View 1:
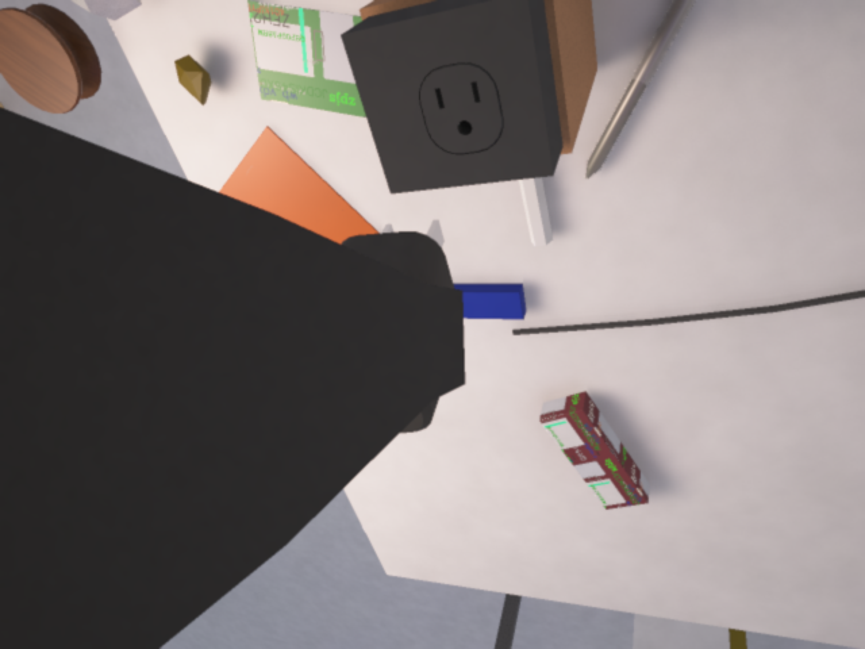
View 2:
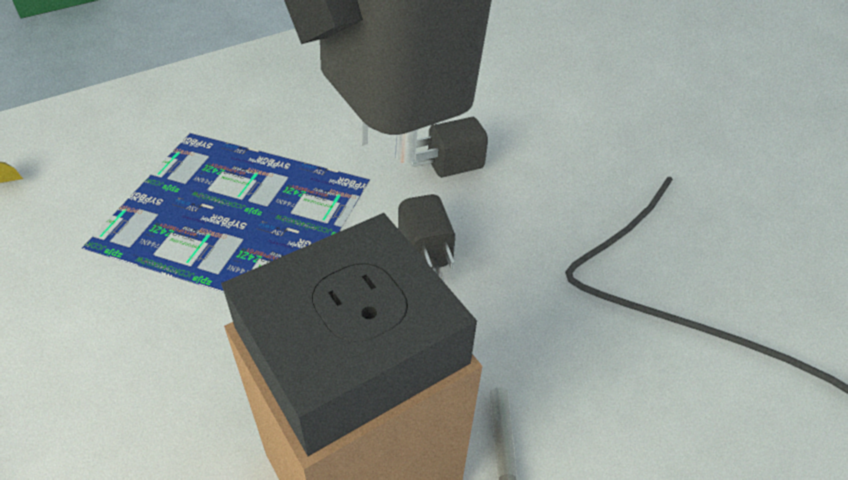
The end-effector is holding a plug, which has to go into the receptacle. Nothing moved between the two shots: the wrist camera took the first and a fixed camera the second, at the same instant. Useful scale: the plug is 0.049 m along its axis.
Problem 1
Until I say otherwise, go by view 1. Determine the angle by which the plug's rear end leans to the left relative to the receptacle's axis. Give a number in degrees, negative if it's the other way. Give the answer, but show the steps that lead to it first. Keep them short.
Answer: Tip at (420, 248)
10 mm back along its center line: (410, 271)
If it were straight, that would be at (408, 269)
The difference has a component of 1.8 px to the right
At about 3.9 px/mm, that's 1.8 / 3.9 = 0.5 mm
Its rear end leans asin(0.5 / 10) = 3° that way, so its tip points to the left
=> -3
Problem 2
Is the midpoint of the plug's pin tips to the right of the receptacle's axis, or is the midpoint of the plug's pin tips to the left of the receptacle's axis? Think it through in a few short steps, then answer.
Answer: Tip at (420, 248), receptacle at (460, 110)
Gap along the axis ≈ 70.7 mm
Pushed straight in, it lands at (483, 142)
Its miss has a component of 23.8 px to the right
Scale that way ≈ 2.87 px/mm
Offset = 23.8 / 2.87 = 8.3 mm
=> Right
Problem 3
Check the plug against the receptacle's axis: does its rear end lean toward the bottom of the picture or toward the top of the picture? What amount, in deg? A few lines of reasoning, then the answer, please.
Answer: Tip at (420, 248)
10 mm back along its center line: (410, 271)
If it were straight, that would be at (408, 269)
The difference has a component of 1.4 px toward the bottom of the picture
At about 3.37 px/mm, that's 1.4 / 3.37 = 0.4 mm
Its rear end leans asin(0.4 / 10) = 2° that way, so its tip points toward the top of the picture
=> Down, 2 deg
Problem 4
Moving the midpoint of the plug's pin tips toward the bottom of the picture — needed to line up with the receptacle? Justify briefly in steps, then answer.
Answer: Tip at (420, 248), receptacle at (460, 110)
Gap along the axis ≈ 70.7 mm
Pushed straight in, it lands at (483, 142)
Its miss has a component of 28.5 px toward the bottom of the picture
Scale that way ≈ 2.89 px/mm
Offset = 28.5 / 2.89 = 9.9 mm
=> No
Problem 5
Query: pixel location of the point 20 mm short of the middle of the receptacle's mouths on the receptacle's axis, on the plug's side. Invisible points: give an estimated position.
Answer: (444, 133)
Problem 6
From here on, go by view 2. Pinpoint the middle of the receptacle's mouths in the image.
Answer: (359, 300)
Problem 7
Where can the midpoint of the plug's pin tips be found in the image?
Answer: (392, 143)
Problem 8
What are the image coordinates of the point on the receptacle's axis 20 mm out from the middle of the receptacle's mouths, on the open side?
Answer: (357, 260)
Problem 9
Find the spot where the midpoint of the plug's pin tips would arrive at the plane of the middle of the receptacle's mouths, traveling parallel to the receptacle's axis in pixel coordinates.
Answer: (393, 317)
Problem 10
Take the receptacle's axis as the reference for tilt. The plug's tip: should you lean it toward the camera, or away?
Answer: toward
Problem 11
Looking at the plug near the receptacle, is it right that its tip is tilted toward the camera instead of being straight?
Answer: No
